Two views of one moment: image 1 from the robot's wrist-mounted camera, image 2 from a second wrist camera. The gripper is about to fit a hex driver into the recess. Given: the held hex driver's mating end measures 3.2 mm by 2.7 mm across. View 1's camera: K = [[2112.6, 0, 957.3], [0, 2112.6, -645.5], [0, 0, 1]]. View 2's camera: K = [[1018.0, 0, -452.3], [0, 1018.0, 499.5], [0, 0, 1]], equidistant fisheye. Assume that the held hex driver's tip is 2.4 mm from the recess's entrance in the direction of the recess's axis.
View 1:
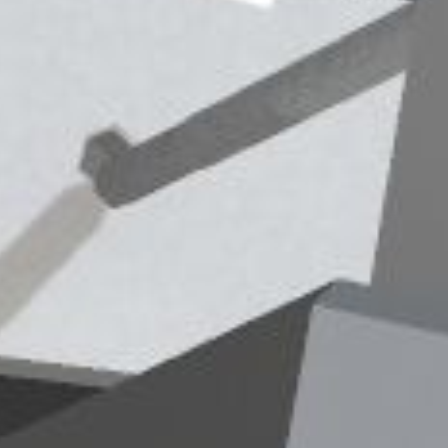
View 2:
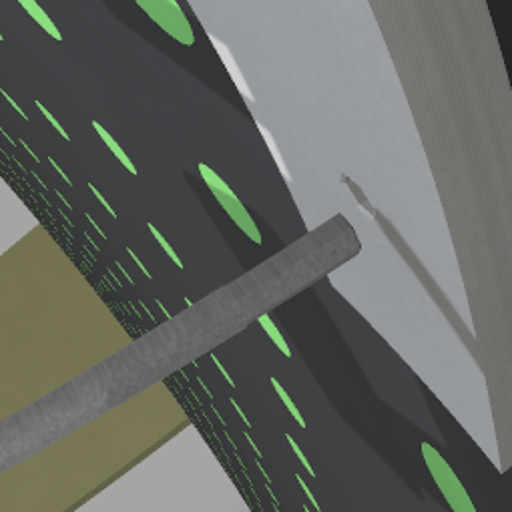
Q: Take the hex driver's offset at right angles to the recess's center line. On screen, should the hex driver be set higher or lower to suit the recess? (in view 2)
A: higher

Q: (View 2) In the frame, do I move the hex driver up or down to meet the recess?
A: up

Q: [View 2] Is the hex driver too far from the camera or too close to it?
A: Too close to the camera, by 1 mm.

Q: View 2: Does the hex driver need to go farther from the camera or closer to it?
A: Farther from the camera, by 1 mm.
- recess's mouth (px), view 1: (108, 157)
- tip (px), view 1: (116, 183)
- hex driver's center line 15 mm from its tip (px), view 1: (244, 118)
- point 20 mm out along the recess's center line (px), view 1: (250, 97)
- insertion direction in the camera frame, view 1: [-0.65, 0.41, 0.64]
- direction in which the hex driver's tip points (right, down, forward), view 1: [-0.70, 0.46, 0.54]
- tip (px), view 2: (350, 232)
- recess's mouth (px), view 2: (357, 197)
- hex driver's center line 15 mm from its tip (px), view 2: (174, 343)
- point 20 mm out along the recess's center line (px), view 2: (146, 372)
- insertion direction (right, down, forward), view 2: [0.65, -0.57, -0.50]
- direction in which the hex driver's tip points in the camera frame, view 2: [0.70, -0.47, -0.53]
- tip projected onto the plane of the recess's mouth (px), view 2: (374, 211)
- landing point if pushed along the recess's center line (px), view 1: (100, 189)

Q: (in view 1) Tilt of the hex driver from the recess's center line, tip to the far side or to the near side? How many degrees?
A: near side, 6°

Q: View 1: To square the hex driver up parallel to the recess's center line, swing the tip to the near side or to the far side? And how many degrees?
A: far side, 6°
